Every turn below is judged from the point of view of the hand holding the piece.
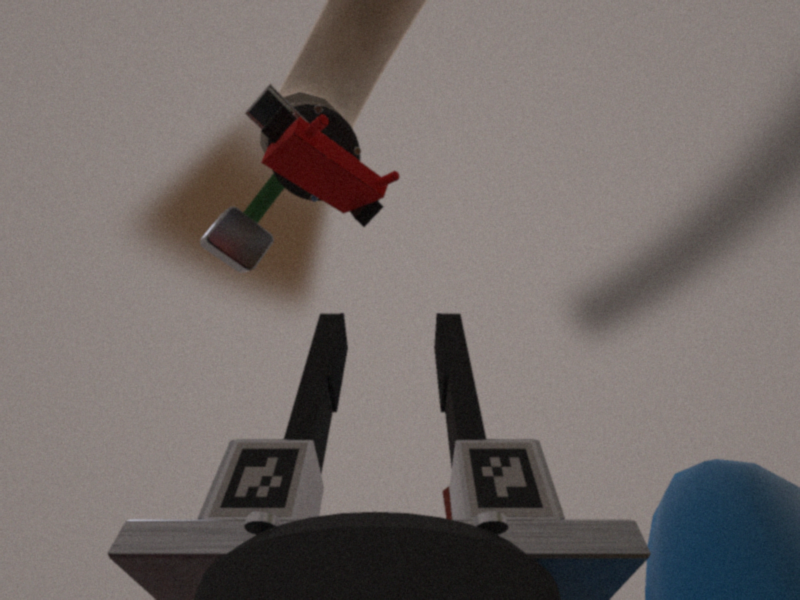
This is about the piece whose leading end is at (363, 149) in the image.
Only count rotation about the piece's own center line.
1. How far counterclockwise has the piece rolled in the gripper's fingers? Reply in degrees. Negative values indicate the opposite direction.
-12.5
